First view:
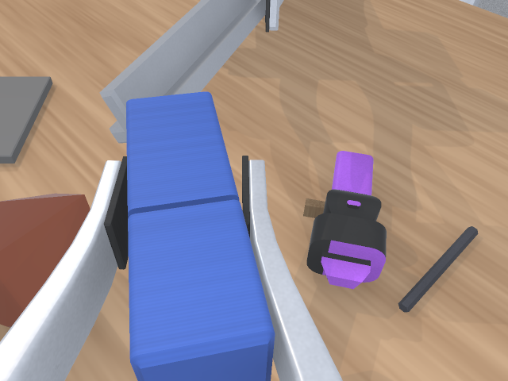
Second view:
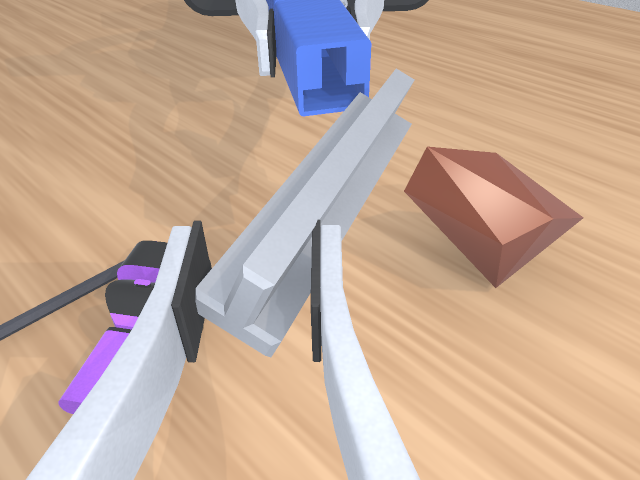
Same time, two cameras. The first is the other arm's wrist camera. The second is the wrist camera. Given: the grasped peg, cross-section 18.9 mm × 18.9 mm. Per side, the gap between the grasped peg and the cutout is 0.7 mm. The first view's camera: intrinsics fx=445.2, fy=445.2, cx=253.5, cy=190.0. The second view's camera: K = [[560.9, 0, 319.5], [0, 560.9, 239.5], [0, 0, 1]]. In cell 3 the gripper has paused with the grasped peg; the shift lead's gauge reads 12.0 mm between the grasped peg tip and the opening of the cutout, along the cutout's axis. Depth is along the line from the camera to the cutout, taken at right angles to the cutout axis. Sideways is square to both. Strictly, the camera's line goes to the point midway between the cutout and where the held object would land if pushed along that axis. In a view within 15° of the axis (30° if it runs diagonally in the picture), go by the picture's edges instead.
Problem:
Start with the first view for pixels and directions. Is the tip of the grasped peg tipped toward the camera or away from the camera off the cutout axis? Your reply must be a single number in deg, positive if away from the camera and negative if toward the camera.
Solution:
+7
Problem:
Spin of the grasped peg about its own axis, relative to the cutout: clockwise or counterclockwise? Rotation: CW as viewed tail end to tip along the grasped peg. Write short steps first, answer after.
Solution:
Across its tip, its midline runs from (106, 96) to (135, 140)
Matched to the cutout, that would run from (115, 97) to (126, 139)
So it's rolled about 24° clockwise
Answer: clockwise
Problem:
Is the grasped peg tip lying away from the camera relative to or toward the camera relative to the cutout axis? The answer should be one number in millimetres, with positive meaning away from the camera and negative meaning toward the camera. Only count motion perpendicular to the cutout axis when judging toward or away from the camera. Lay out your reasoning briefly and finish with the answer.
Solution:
The first view: tip at (121, 119), cutout at (173, 130)
The second view: tip at (391, 98), cutout at (334, 79)
Let g be the gap along the axis, d the offset away from the first view's camera, and s the offset to the right in the first view
s ≈ -15.0 mm
In the first view it looks 5.1 mm out along the axis: 0.59 g - 0.8 d - 0.08 s = 5.1
In the second view it looks 13.7 mm out along the axis: 0.48 g + 0.82 d - 0.31 s = 13.7
Solving: g = 12.0 mm, d = 4.0 mm
Answer: +4.0
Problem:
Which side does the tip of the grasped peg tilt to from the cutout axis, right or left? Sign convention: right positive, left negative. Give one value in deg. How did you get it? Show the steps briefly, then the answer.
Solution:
Tip at (121, 119)
50 mm back along its center line: (196, 42)
If it were straight, that would be at (121, 45)
The difference has a component of 74.2 px right
At about 2.66 px/mm, that's 74.2 / 2.66 = 27.9 mm
Its tail end leans asin(27.9 / 50) = 34° that way, so its tip points left
Answer: -34
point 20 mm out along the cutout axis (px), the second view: (350, 108)
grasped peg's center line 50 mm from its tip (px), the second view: (334, 178)
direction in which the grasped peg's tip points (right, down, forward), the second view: [0.37, -0.58, 0.73]
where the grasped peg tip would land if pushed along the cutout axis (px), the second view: (380, 81)
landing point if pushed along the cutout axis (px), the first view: (121, 143)
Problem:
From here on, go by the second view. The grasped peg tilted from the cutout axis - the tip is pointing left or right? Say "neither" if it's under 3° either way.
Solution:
right
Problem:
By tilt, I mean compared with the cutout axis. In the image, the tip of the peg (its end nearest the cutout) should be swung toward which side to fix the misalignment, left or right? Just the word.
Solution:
left
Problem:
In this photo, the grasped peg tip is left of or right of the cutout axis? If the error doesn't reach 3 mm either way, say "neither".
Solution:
right
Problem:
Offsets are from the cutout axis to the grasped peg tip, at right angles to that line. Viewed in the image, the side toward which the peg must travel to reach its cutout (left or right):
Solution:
Left
